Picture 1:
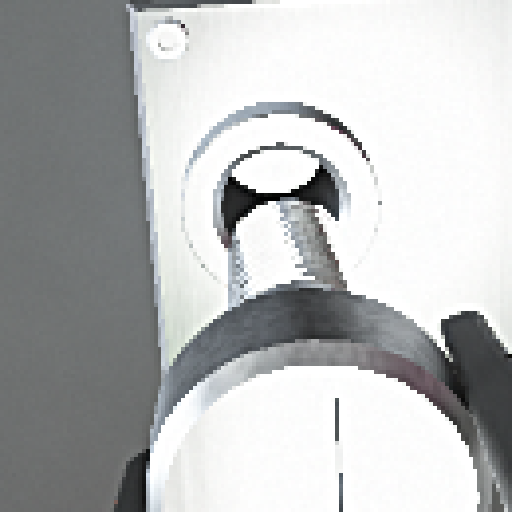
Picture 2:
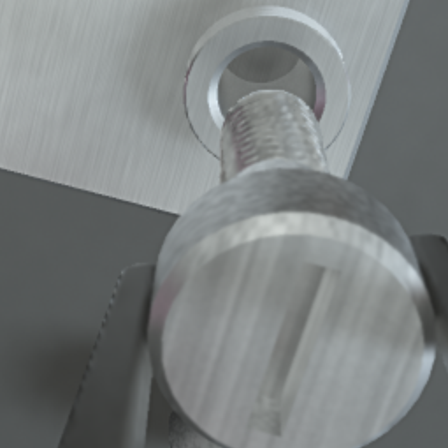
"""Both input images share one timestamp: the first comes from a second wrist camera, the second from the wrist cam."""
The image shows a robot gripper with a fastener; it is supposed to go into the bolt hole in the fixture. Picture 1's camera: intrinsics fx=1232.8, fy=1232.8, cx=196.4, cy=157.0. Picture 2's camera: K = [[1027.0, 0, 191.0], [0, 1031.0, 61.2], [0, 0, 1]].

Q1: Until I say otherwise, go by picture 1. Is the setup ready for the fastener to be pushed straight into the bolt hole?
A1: Yes. It's lined up and straight, so guide it straight in.
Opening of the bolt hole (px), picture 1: (280, 209)
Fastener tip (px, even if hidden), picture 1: (287, 252)
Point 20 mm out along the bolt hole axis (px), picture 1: (286, 261)
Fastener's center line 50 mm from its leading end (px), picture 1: (312, 447)
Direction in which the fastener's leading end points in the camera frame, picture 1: [0.02, -0.29, 0.96]
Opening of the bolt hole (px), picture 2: (267, 97)
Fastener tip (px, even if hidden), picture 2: (270, 134)
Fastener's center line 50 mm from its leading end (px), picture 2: (286, 301)
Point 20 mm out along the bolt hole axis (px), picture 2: (272, 140)
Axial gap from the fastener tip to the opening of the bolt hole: 17.0 mm
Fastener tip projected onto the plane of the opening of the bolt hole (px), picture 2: (265, 97)
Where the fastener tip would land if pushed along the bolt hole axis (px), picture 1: (281, 209)

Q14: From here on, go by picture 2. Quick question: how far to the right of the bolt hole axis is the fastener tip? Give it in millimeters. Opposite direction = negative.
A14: -0.2
